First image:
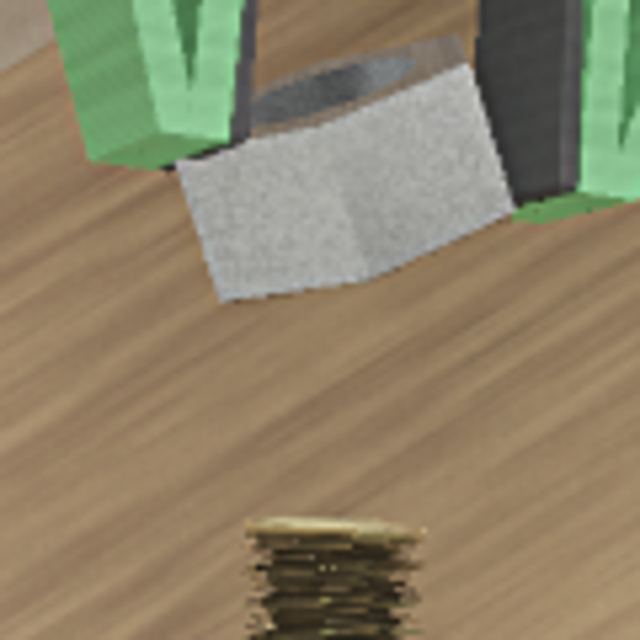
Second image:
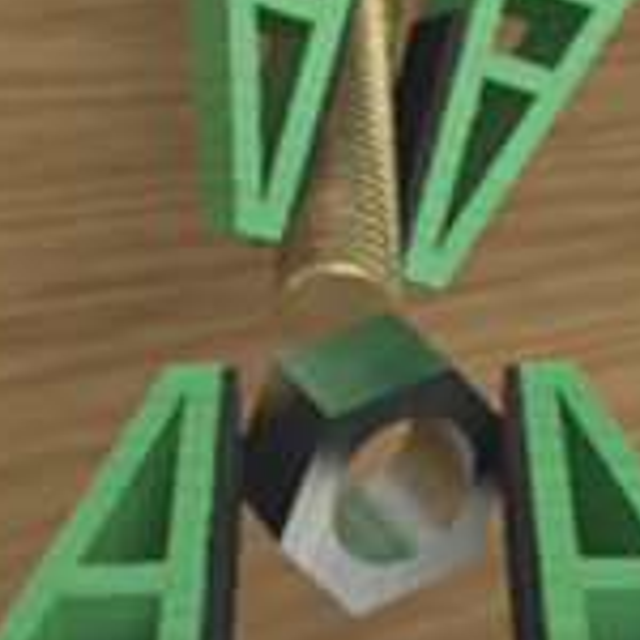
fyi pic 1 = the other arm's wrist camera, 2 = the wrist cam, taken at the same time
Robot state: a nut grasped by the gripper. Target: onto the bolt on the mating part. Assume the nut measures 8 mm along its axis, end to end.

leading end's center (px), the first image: [366, 240]
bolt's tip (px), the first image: [335, 524]
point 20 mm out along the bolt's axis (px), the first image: [353, 158]
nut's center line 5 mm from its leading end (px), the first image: [339, 153]
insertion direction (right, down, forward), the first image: [-0.05, 0.96, -0.27]
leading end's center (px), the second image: [344, 427]
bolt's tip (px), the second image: [337, 314]
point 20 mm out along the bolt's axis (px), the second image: [334, 523]
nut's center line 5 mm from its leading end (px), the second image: [379, 464]
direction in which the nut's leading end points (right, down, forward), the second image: [-0.48, -0.28, 0.83]
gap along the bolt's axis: 1.5 cm
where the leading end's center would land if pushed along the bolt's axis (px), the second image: [345, 278]
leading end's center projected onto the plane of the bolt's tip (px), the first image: [353, 520]
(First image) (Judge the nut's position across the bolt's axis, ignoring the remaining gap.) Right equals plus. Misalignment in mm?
1 mm
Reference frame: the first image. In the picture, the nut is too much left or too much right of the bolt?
Too much right
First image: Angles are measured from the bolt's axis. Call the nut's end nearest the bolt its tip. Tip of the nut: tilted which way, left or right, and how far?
19.9° to the right
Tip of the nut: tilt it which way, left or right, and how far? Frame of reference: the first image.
19.9° to the left
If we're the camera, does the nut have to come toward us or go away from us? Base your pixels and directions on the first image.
away from us
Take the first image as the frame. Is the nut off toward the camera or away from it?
toward
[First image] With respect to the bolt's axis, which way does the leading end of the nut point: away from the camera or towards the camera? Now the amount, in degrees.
24.7° away
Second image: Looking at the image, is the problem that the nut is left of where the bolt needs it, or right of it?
It's right of it.
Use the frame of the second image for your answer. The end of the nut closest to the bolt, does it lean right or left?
It leans left.
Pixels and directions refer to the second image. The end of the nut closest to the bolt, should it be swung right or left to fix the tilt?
It should be swung right.
